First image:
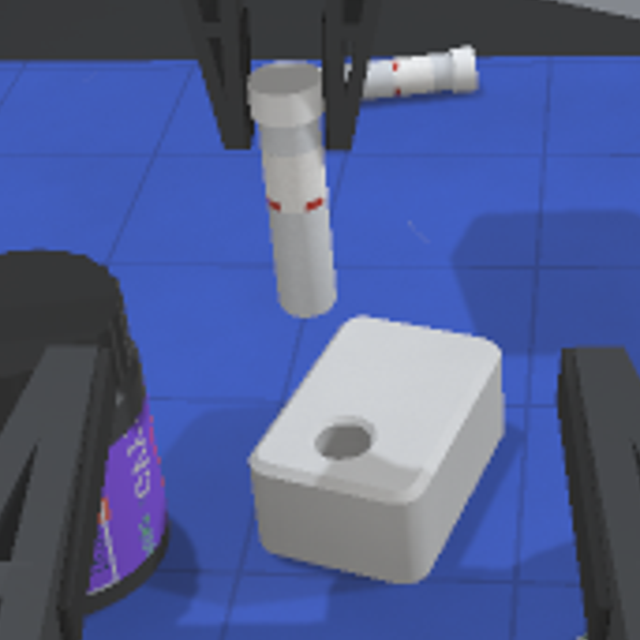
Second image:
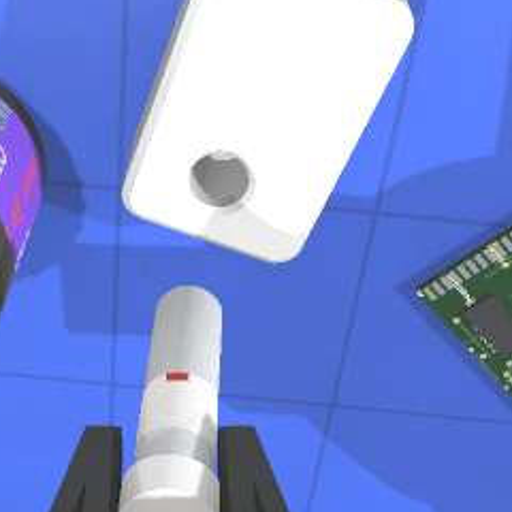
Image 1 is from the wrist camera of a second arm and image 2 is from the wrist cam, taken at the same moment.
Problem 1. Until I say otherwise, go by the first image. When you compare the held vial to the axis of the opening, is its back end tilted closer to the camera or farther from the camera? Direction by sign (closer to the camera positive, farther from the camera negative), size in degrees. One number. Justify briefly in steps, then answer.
Tip at (308, 302)
30 mm back along its center line: (291, 148)
If it were straight, that would be at (291, 149)
The difference has a component of 0.9 px farther from the camera
At about 3.06 px/mm, that's 0.9 / 3.06 = 0.3 mm
Its back end leans asin(0.3 / 30) = 1° that way, so its tip points closer to the camera
Answer: -1
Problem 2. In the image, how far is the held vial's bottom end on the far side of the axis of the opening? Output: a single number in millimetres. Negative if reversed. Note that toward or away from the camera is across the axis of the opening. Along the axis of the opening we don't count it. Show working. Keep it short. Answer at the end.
The first image: tip at (308, 302), opening at (342, 437)
The second image: tip at (189, 310), opening at (218, 183)
Let g be the gap along the axis, d the offset away from the first image's camera, and s the offset to the right in the first image
s ≈ -3.5 mm
In the first image it looks 23.2 mm out along the axis: 0.78 g + 0.63 d = 23.2
In the second image it looks 18.6 mm out along the axis: 0.48 g - 0.87 d - 0.15 s = 18.6
Solving: g = 32.2 mm, d = -3.0 mm
Answer: -3.0
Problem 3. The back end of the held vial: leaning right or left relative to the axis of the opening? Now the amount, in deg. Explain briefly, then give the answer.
Tip at (308, 302)
30 mm back along its center line: (291, 148)
If it were straight, that would be at (291, 149)
The difference has a component of 0.6 px right
At about 6.23 px/mm, that's 0.6 / 6.23 = 0.1 mm
Its back end leans asin(0.1 / 30) = 0° that way
Answer: 0°
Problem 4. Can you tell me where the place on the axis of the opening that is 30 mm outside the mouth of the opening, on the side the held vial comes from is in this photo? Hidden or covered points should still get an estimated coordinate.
(328, 302)
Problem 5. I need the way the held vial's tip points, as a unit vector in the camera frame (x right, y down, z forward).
[0.07, 0.84, 0.54]
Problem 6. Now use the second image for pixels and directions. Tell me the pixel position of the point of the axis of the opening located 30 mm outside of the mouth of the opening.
(211, 282)
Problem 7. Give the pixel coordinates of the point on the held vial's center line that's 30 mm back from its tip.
(175, 449)
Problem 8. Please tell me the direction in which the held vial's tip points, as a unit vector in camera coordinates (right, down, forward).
[0.07, -0.63, 0.78]
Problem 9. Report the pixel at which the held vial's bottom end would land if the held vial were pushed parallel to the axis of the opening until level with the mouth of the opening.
(200, 201)
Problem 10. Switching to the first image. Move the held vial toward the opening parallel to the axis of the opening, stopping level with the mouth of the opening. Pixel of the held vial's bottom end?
(324, 449)
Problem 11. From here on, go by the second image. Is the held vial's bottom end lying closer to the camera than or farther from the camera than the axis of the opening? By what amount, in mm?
Farther, 3.7 mm
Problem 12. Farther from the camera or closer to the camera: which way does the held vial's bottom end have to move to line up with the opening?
Closer
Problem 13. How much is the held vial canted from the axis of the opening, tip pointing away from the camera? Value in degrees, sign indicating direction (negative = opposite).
1
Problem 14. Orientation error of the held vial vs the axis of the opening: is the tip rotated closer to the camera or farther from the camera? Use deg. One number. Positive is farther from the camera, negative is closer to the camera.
1
